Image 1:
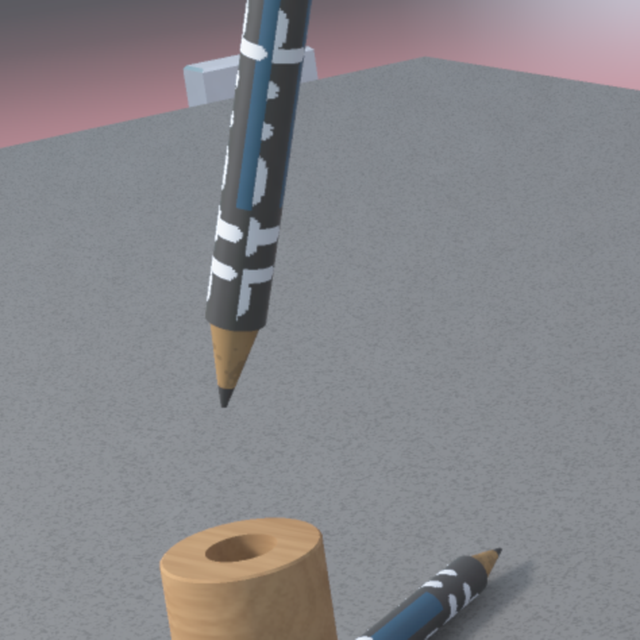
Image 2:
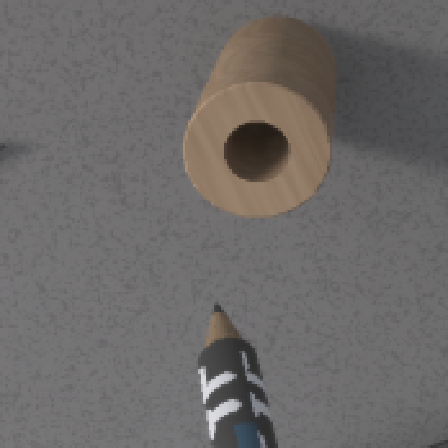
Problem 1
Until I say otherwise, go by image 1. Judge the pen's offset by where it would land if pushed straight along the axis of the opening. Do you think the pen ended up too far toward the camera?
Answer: Yes
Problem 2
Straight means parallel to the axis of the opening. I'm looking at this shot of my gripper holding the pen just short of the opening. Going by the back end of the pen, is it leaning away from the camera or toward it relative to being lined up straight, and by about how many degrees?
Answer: Toward the camera, 9°
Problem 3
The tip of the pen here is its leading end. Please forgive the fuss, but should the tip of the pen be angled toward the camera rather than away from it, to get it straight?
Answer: Yes
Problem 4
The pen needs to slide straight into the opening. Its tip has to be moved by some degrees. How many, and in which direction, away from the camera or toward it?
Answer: 9 degrees, toward the camera.
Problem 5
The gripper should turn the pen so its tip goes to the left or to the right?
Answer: So the tip goes to the right.
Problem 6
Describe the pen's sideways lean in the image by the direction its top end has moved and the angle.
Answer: Right, 15°
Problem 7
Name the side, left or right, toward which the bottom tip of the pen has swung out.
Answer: left
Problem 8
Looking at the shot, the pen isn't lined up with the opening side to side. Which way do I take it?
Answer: Left
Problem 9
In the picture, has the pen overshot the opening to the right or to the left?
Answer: It has overshot to the right.
